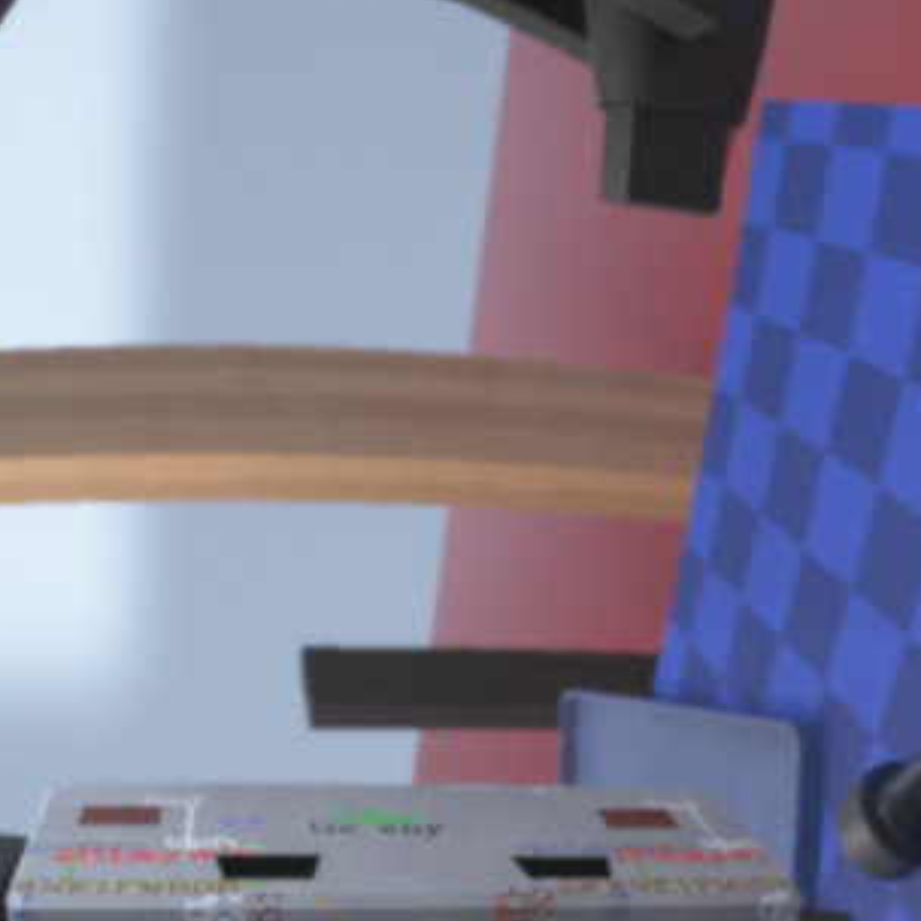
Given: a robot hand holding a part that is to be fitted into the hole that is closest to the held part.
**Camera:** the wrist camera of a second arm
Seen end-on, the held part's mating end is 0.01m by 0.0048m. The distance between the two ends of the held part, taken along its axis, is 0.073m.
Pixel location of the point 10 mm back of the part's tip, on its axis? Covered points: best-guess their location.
(672,96)
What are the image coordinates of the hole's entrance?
(565,867)
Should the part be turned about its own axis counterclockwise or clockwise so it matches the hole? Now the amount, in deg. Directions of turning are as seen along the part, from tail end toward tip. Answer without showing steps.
0°
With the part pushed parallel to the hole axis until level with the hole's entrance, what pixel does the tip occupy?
(583,868)
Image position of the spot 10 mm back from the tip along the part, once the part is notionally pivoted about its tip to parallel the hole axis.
(673,96)
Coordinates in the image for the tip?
(664,208)
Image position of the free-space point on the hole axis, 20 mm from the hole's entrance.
(592,669)
